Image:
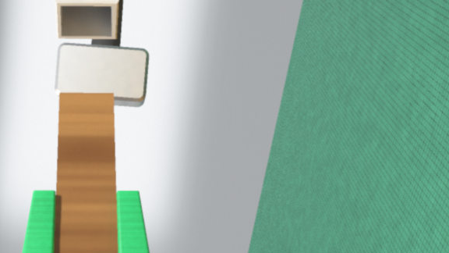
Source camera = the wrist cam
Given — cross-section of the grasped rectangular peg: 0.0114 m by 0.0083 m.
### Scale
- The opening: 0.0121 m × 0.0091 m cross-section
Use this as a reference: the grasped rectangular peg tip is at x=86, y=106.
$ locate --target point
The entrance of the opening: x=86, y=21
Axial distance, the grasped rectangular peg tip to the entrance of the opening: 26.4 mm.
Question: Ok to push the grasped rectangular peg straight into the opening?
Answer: Yes. It's lined up and straight, so guide it straight in.
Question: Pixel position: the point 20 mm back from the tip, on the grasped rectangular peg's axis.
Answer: x=86, y=182
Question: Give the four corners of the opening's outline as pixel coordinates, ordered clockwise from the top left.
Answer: x=60, y=5, x=113, y=6, x=112, y=36, x=61, y=36
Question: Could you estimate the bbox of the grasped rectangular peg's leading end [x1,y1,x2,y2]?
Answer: [59, 92, 113, 119]
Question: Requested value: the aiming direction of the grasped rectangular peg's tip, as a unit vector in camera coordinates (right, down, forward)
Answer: [-0.01, -0.83, 0.56]
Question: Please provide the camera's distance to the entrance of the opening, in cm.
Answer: 16.7 cm
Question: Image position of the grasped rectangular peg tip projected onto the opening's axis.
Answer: x=86, y=106
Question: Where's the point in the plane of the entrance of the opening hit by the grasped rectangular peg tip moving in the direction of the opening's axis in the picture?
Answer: x=86, y=21
